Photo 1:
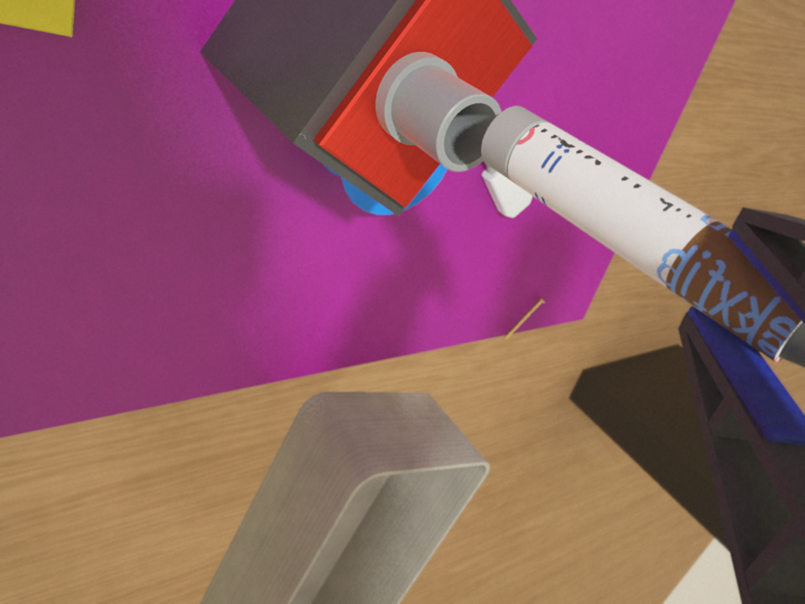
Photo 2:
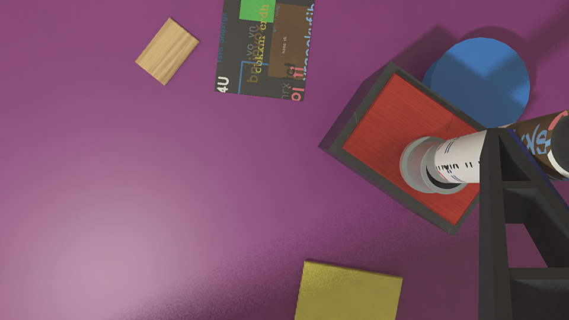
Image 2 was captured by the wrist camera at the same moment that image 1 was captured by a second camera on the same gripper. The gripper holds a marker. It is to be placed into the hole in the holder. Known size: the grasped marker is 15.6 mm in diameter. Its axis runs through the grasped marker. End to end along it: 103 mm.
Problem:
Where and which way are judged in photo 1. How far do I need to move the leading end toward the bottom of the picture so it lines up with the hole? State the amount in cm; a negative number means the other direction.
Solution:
0.40
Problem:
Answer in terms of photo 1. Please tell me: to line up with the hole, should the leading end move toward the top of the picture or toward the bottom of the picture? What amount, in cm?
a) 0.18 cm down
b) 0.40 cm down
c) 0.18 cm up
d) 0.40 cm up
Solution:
b
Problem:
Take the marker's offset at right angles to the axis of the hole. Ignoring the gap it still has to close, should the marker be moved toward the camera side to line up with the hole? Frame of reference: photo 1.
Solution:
Yes
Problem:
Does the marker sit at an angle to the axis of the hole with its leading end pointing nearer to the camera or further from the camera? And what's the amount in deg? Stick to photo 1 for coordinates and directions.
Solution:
nearer, 6°
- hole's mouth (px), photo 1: [470, 134]
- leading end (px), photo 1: [503, 135]
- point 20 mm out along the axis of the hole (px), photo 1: [521, 168]
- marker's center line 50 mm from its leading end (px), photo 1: [674, 243]
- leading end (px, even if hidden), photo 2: [446, 162]
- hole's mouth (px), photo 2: [447, 168]
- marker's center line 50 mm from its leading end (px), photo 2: [515, 152]
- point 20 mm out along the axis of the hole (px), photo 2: [466, 171]
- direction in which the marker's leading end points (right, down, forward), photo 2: [-0.05, 0.04, 1.00]
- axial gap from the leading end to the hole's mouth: 0.84 cm
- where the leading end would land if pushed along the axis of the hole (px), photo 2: [439, 160]
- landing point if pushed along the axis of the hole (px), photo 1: [482, 122]
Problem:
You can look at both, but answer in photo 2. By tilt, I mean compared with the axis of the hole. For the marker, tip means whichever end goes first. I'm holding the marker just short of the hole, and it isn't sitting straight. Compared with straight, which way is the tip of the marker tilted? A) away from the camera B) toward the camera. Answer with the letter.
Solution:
B
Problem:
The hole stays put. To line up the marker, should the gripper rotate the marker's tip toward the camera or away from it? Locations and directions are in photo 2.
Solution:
Rotate the tip 2° away from the camera.
